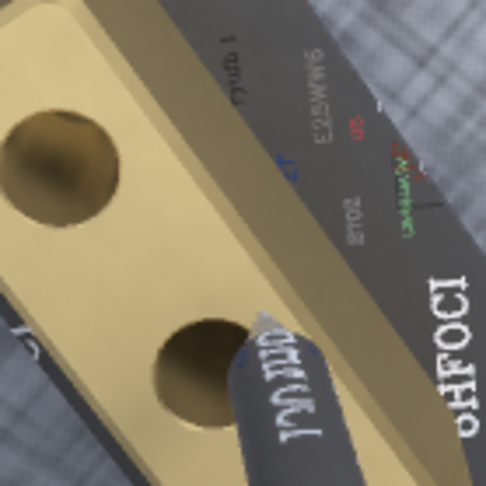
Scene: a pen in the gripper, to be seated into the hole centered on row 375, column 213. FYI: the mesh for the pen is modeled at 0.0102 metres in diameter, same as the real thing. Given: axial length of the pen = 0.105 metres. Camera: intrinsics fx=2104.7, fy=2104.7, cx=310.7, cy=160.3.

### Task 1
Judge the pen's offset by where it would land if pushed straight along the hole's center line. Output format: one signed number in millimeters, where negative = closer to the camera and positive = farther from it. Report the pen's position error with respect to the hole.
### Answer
-15.0
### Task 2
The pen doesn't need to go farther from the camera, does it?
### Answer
Yes, it does.
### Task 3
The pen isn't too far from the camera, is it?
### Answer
No, it isn't.
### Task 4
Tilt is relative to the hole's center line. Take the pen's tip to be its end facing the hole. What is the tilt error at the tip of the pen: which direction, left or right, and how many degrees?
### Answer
Left, 5°
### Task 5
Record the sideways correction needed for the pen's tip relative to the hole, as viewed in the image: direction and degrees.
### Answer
Right, 5°
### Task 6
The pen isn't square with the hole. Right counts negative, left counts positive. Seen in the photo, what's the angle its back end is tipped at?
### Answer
-5°
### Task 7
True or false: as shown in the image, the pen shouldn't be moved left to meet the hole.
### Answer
False
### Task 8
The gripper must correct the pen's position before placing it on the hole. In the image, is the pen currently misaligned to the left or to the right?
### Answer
To the right
